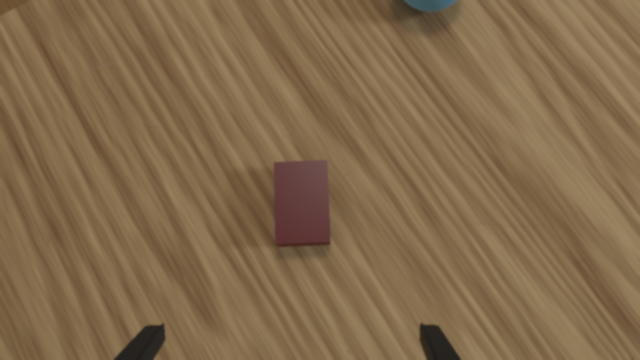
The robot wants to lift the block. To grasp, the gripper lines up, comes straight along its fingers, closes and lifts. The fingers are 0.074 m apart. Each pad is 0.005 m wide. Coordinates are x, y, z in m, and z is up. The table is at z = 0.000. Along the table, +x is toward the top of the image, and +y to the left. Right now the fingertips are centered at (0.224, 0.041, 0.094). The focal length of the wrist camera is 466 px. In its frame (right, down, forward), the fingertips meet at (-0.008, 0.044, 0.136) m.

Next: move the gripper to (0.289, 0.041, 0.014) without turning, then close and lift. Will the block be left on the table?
No
